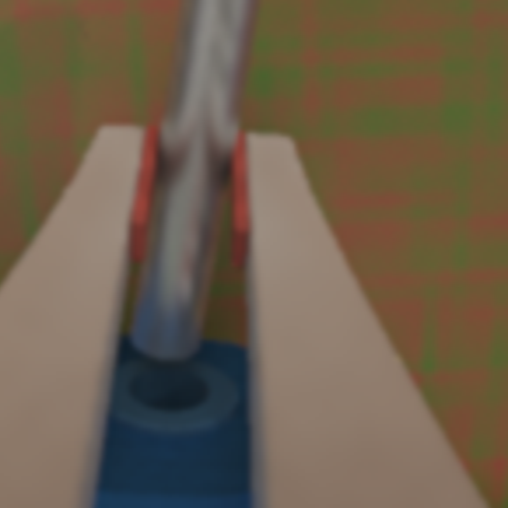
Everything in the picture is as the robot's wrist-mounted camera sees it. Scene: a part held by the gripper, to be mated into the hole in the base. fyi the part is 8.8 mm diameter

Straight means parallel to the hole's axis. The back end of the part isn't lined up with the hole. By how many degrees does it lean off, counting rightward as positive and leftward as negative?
+5°
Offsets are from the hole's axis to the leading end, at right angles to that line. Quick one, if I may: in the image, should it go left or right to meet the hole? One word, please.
right
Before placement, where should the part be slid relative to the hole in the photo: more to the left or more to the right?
It should be slid more to the right.
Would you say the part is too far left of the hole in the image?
Yes
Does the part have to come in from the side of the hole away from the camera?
Yes
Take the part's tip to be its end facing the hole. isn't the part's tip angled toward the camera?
no
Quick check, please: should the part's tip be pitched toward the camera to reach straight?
Yes
